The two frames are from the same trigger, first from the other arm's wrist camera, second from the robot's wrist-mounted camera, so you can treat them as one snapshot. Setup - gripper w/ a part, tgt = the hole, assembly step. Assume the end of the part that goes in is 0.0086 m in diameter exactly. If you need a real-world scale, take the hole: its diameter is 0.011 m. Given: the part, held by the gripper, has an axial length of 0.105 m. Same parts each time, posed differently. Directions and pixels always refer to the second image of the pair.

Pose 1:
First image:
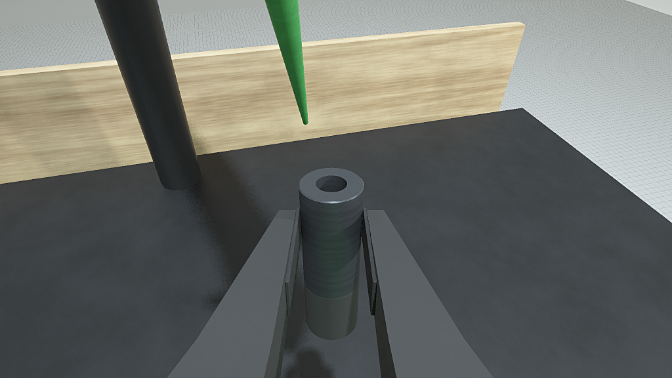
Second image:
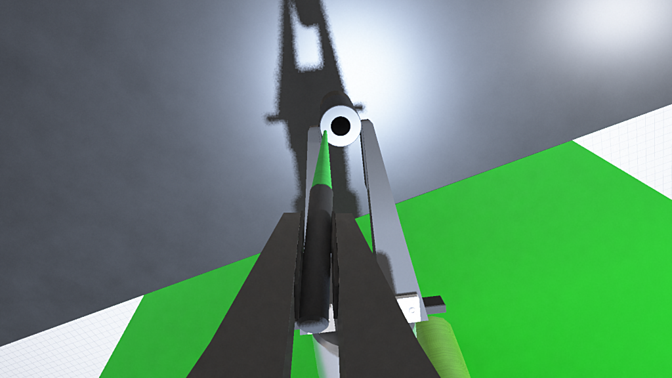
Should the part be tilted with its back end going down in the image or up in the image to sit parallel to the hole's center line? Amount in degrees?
21 deg up
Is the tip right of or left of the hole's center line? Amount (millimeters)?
9 mm left
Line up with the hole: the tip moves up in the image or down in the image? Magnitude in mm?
2 mm down
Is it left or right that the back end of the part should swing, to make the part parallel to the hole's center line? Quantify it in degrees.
3 deg right
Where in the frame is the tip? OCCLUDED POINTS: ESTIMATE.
(325, 131)
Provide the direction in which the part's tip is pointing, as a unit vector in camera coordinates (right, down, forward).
[0.02, -0.66, 0.75]

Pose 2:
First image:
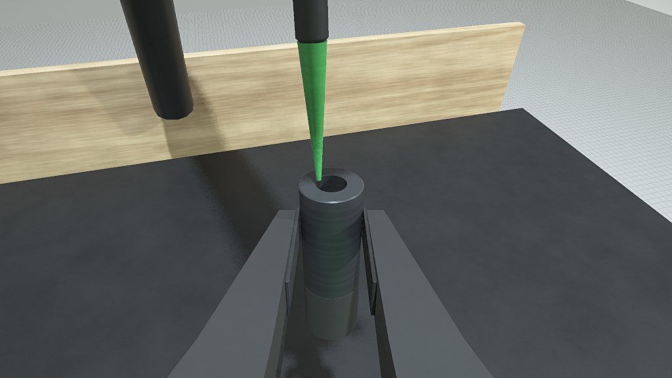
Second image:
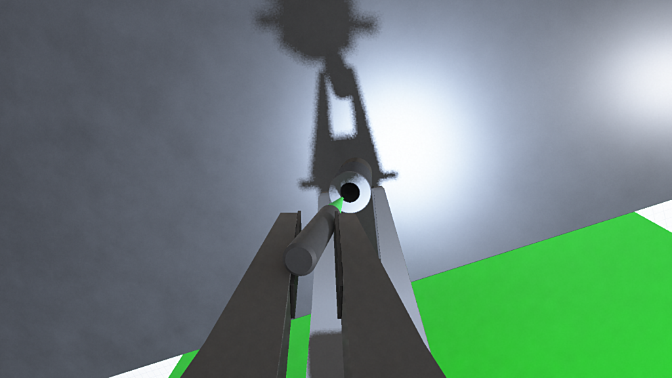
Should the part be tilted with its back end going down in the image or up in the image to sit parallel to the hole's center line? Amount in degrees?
3 deg down
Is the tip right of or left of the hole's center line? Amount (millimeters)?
4 mm left
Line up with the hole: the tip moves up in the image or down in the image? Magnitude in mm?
3 mm up
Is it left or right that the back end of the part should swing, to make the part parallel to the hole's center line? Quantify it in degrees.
2 deg right
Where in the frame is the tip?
(341, 198)
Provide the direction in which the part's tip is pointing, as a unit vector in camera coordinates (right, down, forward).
[0.13, -0.14, 0.98]

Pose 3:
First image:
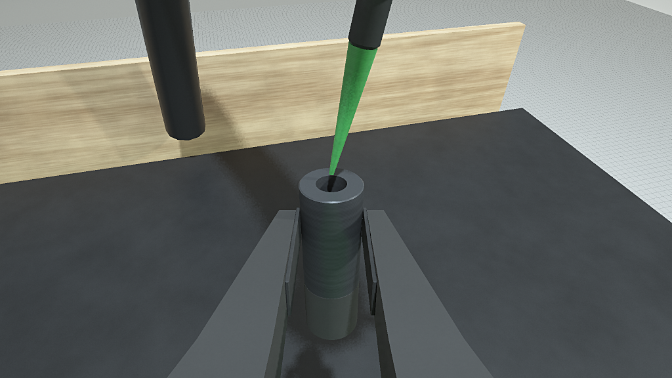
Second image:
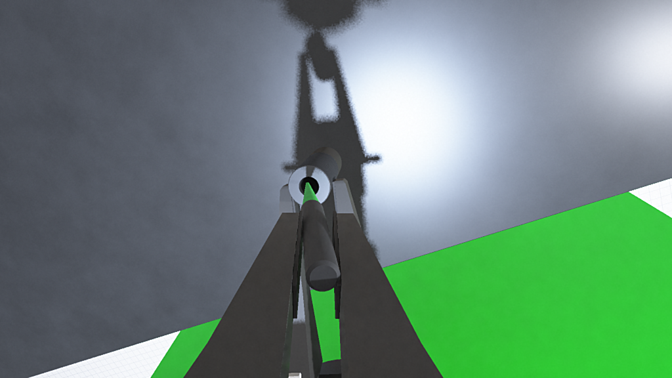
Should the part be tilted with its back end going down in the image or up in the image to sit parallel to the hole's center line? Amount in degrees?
1 deg up
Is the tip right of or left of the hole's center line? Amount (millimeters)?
0 mm
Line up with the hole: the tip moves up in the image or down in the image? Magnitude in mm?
2 mm down
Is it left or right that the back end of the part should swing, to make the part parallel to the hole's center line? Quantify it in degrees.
12 deg left
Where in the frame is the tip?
(307, 183)
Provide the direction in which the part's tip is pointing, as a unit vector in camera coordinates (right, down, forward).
[-0.10, -0.26, 0.96]
